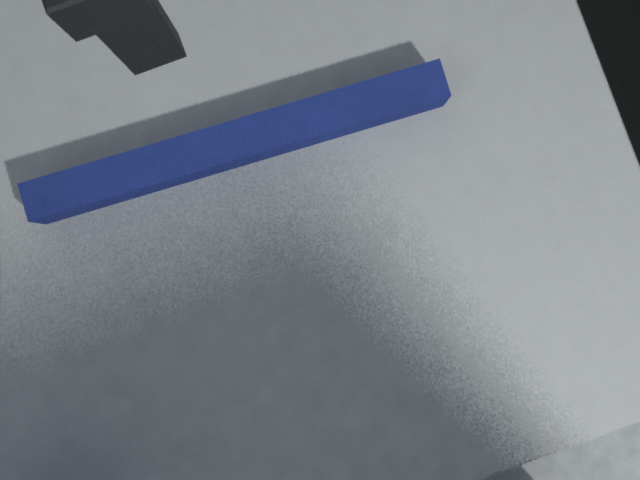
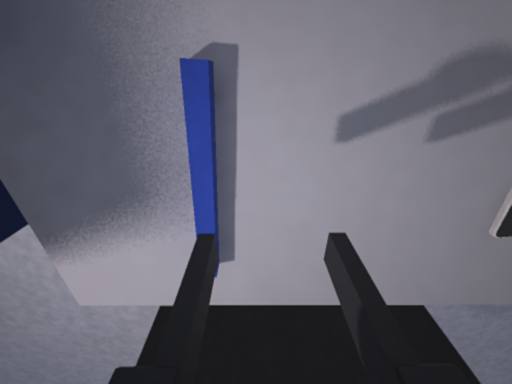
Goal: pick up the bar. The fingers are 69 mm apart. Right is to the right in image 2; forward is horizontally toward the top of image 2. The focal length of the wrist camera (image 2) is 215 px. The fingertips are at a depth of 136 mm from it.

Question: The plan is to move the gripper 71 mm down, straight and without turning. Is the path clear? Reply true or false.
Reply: true

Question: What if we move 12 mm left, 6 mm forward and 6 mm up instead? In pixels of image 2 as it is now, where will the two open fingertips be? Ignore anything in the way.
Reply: (193, 246) and (309, 245)

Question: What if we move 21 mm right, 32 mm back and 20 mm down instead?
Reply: (250, 259) and (338, 258)

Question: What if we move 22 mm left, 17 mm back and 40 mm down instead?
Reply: (199, 228) and (282, 227)

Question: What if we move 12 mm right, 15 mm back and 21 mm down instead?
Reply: (238, 242) and (331, 241)
